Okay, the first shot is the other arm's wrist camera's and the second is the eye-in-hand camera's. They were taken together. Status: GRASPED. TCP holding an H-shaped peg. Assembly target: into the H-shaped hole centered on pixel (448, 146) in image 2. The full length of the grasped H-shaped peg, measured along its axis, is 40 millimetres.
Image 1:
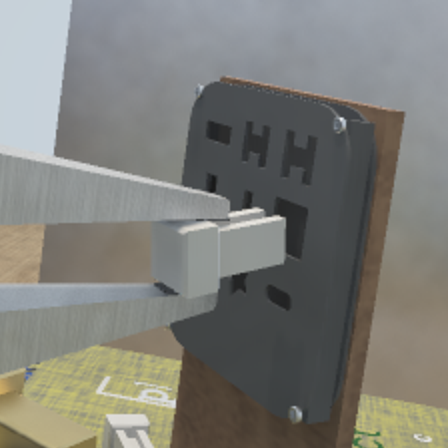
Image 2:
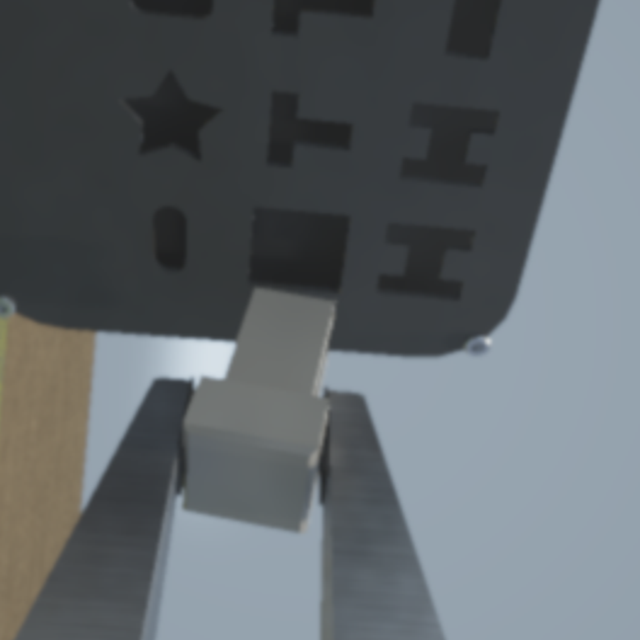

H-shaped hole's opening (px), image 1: (255, 144)
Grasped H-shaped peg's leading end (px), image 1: (271, 234)
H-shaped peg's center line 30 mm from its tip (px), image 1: (193, 250)
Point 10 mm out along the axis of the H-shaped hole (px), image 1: (232, 143)
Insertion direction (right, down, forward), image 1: [0.85, 0.06, 0.52]
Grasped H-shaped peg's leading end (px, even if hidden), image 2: (292, 323)
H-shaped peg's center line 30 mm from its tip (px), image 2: (258, 439)
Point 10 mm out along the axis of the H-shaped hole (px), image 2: (453, 174)
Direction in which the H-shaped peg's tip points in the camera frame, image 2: [0.16, -0.63, 0.76]
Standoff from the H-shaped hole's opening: 1.24 cm
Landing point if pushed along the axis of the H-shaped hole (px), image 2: (294, 284)
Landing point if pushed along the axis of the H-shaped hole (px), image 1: (302, 234)
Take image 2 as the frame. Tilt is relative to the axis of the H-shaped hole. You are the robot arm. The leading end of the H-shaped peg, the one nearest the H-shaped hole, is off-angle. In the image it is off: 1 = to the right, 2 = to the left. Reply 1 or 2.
1
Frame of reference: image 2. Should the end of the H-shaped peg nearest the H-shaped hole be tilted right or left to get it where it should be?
left
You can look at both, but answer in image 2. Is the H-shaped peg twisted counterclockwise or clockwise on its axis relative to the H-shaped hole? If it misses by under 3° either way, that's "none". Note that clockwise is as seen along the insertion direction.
none
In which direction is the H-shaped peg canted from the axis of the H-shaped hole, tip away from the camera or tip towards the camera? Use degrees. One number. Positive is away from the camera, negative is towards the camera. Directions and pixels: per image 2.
-1
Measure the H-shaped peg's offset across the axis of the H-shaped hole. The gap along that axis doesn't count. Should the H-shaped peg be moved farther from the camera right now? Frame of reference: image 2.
No
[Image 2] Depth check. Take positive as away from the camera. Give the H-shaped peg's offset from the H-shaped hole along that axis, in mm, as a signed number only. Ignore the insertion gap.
+28.1
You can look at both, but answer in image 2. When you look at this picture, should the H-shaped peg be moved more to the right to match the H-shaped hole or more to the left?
right
